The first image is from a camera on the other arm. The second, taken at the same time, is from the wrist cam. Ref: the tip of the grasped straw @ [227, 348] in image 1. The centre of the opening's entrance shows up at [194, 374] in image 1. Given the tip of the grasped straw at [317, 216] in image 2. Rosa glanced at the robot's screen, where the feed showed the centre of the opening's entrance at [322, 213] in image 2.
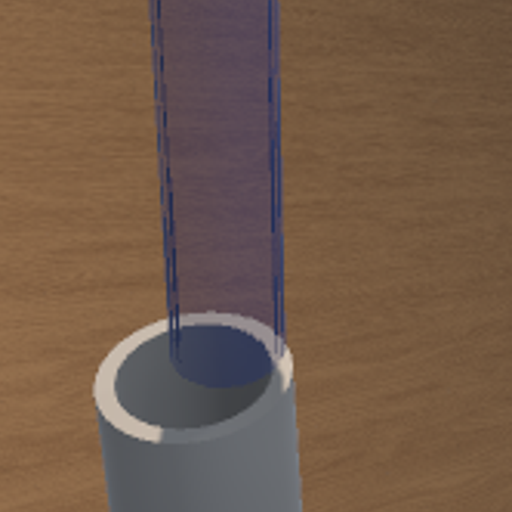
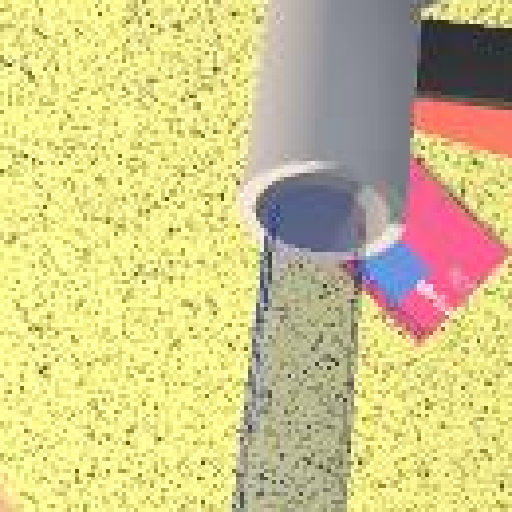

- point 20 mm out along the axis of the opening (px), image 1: [174, 167]
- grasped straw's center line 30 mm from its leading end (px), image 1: [215, 26]
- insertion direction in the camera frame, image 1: [0.00, 0.92, 0.40]
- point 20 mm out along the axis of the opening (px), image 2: [302, 392]
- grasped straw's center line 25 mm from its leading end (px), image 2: [295, 443]
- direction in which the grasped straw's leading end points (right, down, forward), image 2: [-0.01, -0.75, 0.66]
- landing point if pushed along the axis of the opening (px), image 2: [319, 195]
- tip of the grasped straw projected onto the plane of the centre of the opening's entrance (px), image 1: [229, 373]
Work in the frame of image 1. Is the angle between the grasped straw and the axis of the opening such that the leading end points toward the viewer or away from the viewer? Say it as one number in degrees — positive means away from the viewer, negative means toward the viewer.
1
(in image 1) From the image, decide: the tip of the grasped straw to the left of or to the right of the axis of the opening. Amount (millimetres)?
right, 2.9 mm
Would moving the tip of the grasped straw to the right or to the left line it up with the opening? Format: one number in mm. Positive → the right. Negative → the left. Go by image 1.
-2.9
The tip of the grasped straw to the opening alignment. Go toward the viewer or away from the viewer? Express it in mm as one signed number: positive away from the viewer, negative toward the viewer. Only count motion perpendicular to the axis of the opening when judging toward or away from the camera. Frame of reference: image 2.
2.9
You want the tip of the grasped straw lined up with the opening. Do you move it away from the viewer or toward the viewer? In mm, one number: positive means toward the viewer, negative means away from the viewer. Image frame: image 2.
-2.9
